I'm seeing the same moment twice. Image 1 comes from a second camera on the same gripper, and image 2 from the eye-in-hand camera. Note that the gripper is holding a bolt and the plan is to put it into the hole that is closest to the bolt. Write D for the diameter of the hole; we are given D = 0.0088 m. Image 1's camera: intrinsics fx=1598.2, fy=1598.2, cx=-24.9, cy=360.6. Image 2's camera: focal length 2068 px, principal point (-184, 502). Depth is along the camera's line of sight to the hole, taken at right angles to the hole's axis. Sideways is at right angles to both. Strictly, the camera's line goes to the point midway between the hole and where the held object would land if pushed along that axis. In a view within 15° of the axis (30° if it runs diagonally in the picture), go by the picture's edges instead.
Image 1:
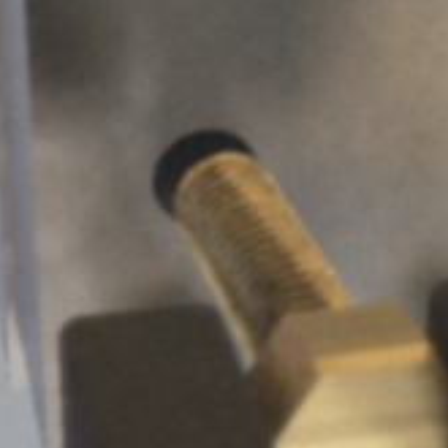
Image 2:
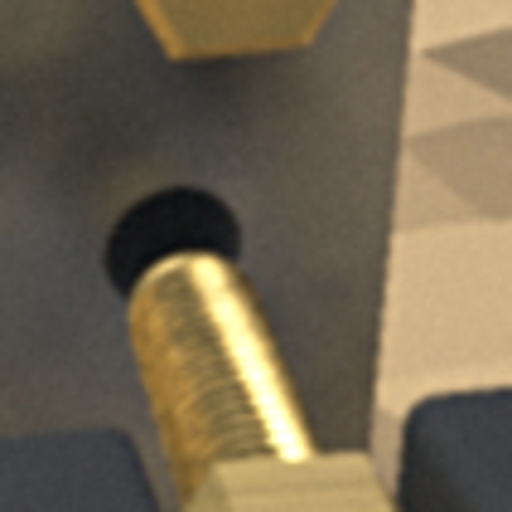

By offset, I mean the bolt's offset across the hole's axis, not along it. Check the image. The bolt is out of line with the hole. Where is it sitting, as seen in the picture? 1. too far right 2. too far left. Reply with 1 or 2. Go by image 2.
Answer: 2

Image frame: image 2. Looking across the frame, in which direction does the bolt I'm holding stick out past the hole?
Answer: To the left.

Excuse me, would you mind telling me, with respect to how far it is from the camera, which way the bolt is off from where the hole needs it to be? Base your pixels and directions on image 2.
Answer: Too far from the camera

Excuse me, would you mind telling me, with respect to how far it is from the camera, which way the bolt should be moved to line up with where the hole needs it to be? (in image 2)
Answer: Nearer the camera

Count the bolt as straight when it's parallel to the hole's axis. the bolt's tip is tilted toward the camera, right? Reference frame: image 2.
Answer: no

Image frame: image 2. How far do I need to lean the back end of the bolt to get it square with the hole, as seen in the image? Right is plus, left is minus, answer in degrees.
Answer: 3.2°

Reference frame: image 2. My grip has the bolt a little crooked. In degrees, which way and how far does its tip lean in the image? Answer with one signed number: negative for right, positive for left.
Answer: -3.2°
